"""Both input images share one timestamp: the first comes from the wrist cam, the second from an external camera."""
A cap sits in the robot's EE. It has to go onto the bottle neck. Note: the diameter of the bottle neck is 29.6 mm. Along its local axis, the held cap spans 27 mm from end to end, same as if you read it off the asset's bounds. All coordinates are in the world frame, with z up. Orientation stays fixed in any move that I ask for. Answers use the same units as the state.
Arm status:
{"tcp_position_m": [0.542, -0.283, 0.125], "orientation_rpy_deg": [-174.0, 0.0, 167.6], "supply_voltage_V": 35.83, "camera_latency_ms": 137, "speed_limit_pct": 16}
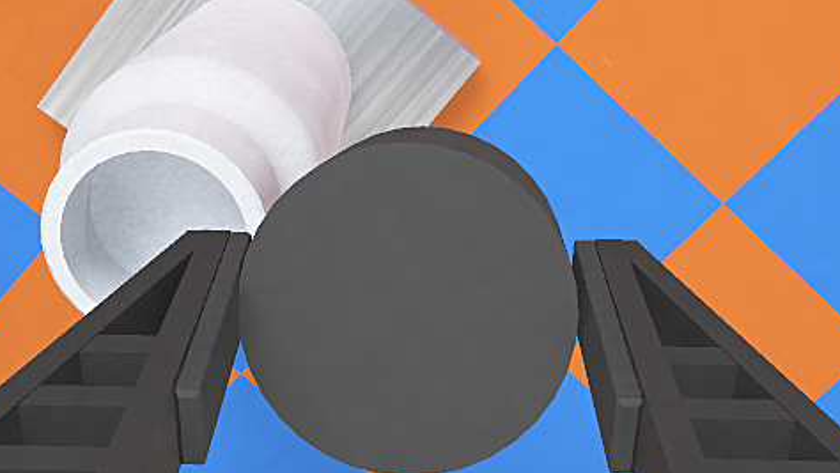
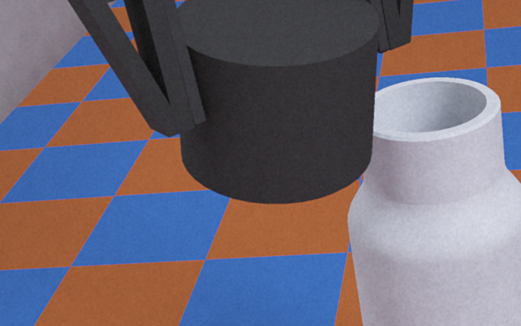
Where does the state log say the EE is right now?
[0.542, -0.283, 0.125]
